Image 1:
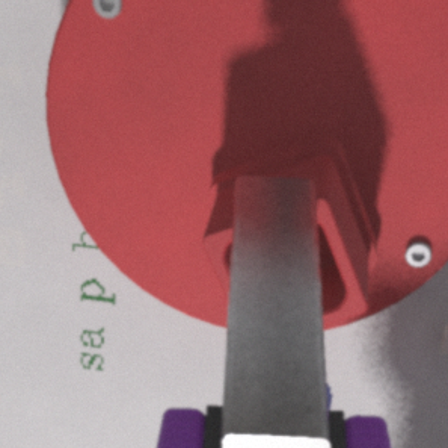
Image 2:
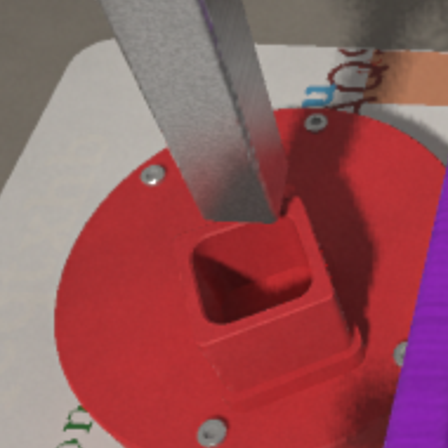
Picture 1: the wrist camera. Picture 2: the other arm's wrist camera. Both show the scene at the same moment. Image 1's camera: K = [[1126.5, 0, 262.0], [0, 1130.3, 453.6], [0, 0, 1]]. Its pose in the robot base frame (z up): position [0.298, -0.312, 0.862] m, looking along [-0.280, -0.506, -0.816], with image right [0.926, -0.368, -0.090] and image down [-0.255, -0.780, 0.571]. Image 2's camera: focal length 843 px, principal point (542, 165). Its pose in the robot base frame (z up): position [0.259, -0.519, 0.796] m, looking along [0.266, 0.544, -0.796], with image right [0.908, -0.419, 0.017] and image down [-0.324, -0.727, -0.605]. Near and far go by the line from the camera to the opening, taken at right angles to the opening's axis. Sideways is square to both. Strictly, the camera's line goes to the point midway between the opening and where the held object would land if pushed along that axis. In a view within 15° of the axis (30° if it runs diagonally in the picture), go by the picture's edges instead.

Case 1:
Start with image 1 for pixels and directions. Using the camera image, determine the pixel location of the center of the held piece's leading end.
(273, 213)
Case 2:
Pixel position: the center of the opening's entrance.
(285, 275)
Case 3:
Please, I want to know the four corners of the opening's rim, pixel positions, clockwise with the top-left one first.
(217, 245), (316, 212), (351, 304), (256, 333)
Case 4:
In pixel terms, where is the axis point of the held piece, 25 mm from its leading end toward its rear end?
(273, 275)
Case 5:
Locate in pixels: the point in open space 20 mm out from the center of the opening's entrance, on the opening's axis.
(278, 318)
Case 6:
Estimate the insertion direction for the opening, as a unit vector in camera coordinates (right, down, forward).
[0.09, -0.57, 0.82]
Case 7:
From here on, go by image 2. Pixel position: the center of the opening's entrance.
(251, 265)
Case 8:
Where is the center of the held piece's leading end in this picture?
(246, 190)
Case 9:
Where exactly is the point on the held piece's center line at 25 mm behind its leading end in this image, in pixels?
(222, 126)
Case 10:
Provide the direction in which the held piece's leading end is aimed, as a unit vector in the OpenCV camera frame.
[-0.10, 0.54, 0.84]
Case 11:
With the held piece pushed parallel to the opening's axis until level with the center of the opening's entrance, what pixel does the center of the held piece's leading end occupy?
(252, 202)
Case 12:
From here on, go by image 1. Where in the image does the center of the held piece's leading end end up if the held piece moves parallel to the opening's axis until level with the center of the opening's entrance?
(275, 203)
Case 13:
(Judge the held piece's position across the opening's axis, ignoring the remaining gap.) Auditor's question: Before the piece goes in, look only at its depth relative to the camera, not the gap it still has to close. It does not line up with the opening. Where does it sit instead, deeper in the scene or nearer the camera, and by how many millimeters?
Nearer the camera, 16.0 mm
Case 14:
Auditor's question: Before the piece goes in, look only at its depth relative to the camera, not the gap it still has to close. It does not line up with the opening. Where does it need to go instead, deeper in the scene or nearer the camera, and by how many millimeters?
Deeper in the scene, 16.0 mm
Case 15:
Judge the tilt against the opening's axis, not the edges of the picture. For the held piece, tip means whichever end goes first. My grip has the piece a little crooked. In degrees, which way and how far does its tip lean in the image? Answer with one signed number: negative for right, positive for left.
5°
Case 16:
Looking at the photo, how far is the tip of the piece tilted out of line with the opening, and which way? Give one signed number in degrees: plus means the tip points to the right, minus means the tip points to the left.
-5°
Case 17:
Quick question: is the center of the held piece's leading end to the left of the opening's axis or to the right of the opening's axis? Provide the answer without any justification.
Left
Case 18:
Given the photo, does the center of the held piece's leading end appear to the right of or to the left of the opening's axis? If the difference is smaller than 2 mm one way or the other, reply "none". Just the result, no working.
Left
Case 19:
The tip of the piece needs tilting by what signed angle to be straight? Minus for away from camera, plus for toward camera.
-4°
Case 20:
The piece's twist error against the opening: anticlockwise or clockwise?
The twist error is clockwise.
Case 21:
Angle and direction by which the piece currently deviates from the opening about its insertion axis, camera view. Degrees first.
24° clockwise
